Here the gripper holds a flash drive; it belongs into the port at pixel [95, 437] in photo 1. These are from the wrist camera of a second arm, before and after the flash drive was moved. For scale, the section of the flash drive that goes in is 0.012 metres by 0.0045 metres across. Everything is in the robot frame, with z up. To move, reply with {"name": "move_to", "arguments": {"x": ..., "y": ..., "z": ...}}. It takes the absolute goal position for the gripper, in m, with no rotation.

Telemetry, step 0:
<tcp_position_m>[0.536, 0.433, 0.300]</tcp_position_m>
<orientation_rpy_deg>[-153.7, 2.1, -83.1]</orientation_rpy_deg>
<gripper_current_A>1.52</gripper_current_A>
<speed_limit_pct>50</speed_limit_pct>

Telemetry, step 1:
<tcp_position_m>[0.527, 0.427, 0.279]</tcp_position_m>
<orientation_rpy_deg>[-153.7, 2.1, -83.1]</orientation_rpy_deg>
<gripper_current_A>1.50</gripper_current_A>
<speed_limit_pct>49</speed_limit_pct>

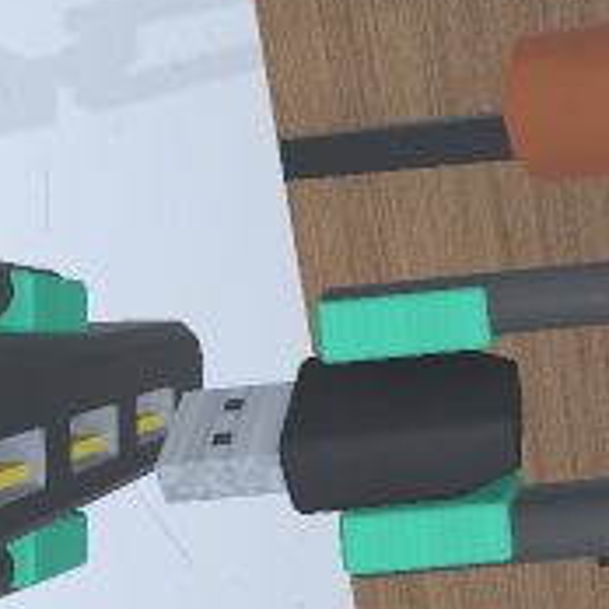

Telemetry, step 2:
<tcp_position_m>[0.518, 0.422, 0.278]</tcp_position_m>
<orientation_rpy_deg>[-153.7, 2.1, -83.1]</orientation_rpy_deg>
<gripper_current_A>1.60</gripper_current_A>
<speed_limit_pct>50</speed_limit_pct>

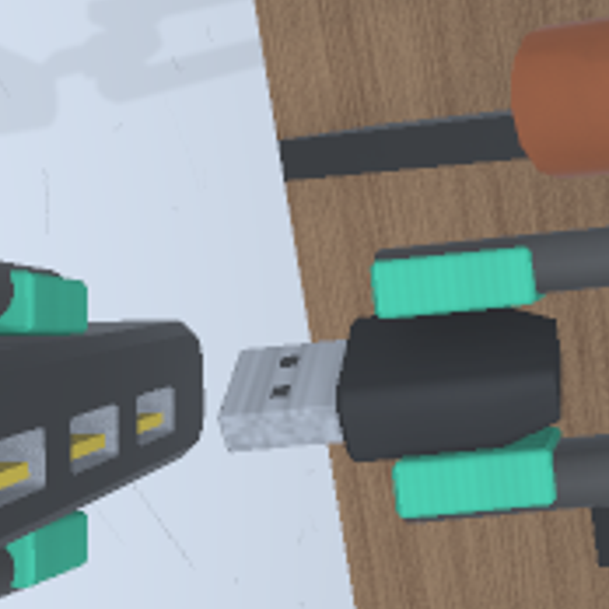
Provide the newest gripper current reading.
1.60 A

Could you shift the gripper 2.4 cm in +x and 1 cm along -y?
{"name": "move_to", "arguments": {"x": 0.542, "y": 0.412, "z": 0.278}}

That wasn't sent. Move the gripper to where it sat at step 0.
{"name": "move_to", "arguments": {"x": 0.536, "y": 0.433, "z": 0.300}}
